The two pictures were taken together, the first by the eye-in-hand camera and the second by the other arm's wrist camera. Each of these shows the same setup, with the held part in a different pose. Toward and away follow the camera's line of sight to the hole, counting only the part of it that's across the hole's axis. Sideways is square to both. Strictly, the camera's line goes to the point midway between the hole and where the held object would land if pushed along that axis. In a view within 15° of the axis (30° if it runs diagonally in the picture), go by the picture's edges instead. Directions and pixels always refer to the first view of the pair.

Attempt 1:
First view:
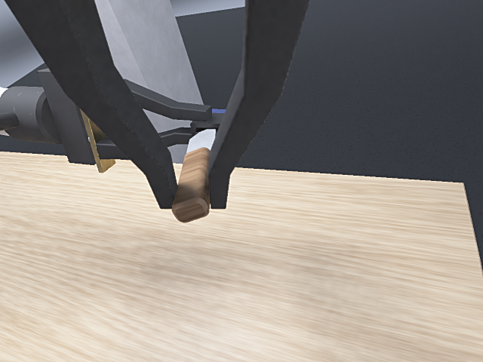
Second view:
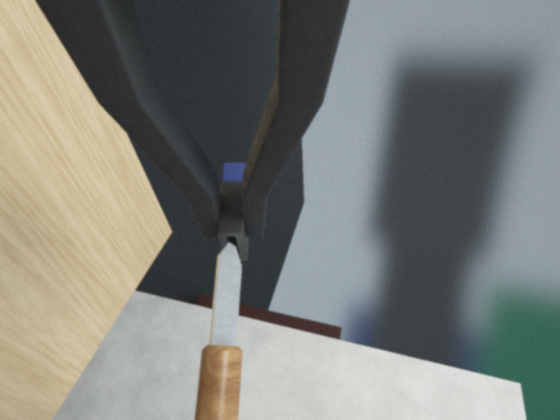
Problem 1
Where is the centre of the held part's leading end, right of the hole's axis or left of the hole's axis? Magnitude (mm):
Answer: left, 5 mm

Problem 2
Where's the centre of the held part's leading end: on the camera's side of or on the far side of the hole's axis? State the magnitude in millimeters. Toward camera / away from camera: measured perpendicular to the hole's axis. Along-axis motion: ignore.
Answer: far side, 3 mm
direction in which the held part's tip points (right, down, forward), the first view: [-0.02, -0.56, 0.83]

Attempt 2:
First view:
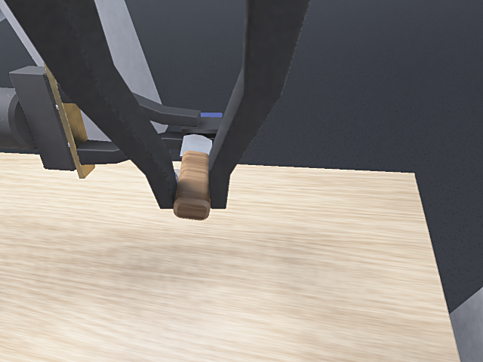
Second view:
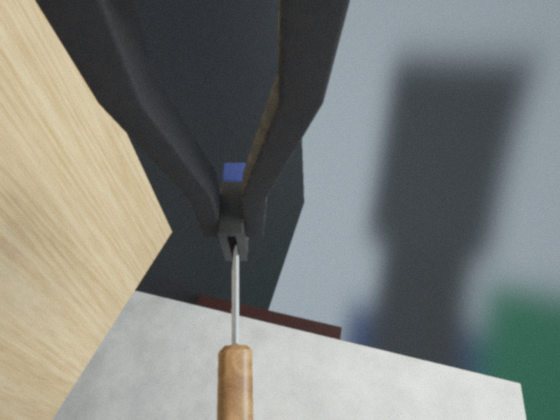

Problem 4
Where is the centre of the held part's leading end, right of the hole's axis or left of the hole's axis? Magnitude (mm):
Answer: left, 3 mm

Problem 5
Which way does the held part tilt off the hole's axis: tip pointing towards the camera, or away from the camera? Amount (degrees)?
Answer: away, 3°

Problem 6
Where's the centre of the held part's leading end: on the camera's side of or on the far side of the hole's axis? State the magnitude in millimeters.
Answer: 0 mm
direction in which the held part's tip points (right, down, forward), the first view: [-0.07, -0.52, 0.85]

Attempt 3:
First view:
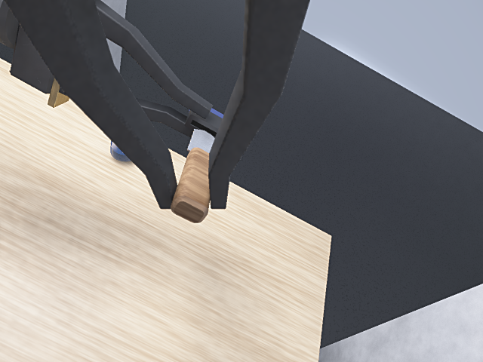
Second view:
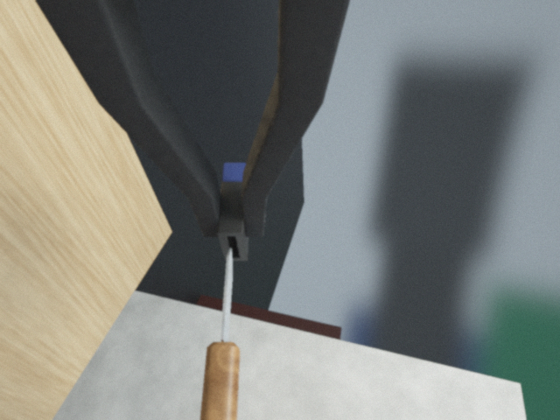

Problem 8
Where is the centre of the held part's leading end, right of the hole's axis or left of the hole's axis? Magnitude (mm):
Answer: right, 2 mm

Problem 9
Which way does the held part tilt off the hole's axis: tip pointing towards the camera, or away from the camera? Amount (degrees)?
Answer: away, 1°

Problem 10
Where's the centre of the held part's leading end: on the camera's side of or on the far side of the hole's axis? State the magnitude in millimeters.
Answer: far side, 2 mm
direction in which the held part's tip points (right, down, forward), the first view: [0.02, -0.54, 0.84]

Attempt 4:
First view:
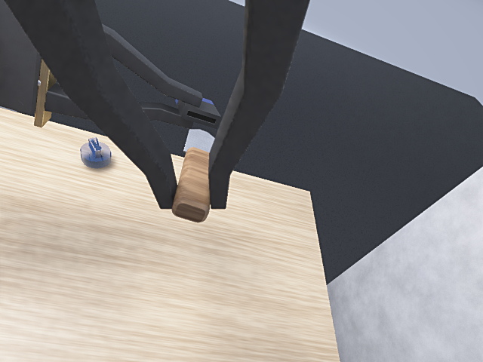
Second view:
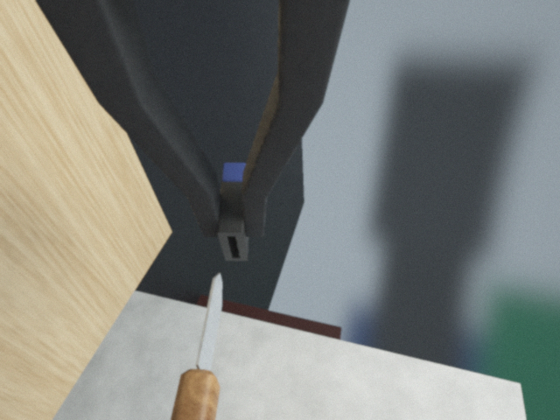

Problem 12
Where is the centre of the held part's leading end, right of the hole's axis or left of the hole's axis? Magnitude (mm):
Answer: left, 4 mm

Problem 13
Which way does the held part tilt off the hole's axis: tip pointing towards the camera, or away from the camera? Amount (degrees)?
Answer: away, 8°

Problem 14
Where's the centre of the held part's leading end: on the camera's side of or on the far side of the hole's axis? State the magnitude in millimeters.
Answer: far side, 4 mm
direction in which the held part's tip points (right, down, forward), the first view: [-0.02, -0.56, 0.83]
